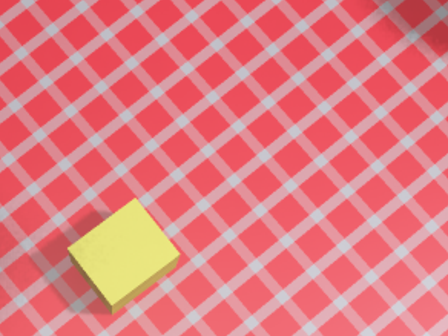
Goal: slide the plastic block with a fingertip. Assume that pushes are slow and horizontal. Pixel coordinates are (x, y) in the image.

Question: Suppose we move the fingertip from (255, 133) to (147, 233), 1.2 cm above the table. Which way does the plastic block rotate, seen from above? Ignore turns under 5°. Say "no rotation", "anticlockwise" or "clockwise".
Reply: no rotation
